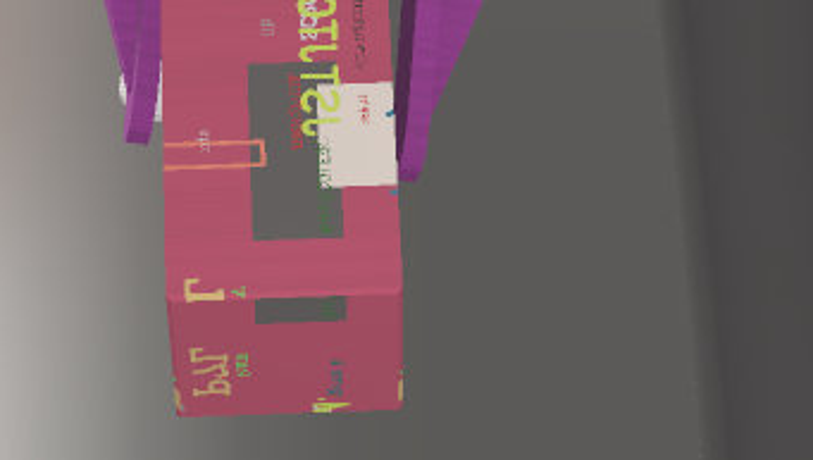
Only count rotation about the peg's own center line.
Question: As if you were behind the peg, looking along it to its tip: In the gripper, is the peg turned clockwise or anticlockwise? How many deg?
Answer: Clockwise, 11°
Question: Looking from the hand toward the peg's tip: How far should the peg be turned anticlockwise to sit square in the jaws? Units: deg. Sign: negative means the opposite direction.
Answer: 11
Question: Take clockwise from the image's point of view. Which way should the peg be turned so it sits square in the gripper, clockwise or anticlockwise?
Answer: Clockwise
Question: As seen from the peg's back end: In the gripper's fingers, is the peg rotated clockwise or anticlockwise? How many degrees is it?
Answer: Clockwise, 11°
